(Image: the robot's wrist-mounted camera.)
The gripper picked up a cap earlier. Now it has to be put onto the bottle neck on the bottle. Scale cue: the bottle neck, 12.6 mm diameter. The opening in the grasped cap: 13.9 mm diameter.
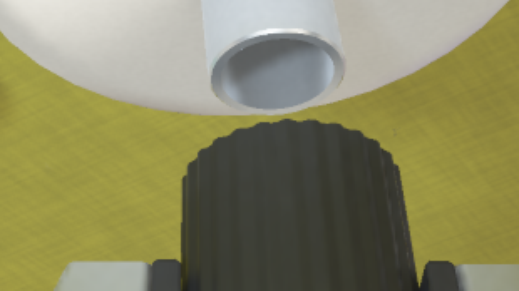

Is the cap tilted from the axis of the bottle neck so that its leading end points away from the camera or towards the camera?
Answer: Away

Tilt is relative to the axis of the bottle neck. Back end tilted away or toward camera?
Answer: toward

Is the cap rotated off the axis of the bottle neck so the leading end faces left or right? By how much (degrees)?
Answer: Right, 3°

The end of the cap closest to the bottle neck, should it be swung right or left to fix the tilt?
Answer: It should be swung left.

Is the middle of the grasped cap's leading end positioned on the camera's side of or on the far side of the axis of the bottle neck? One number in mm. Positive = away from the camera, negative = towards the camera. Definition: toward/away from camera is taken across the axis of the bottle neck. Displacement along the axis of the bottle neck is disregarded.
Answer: 5.6

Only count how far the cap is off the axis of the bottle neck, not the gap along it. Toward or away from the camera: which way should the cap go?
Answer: Toward the camera
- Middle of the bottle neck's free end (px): x=277, y=75
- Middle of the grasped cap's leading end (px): x=290, y=187
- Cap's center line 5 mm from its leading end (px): x=294, y=238
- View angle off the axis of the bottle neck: 53°
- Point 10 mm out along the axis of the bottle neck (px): x=291, y=171
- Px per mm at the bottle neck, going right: 11.1
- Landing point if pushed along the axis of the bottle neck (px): x=280, y=112
